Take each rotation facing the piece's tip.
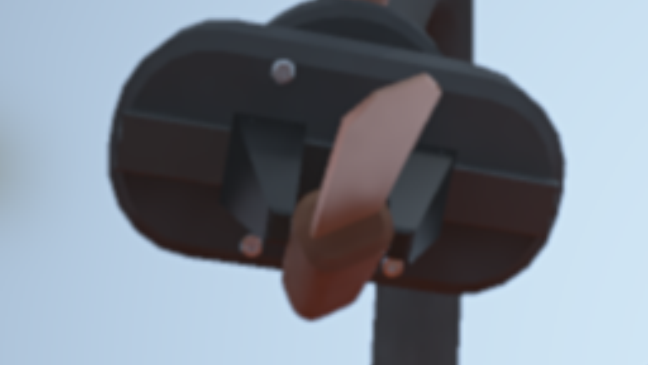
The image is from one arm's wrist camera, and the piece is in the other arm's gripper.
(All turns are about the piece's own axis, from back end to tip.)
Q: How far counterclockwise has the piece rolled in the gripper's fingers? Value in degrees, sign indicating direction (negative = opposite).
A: +30.9
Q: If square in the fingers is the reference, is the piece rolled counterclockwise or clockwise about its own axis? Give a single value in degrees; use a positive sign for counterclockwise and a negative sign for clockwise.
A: +30.9
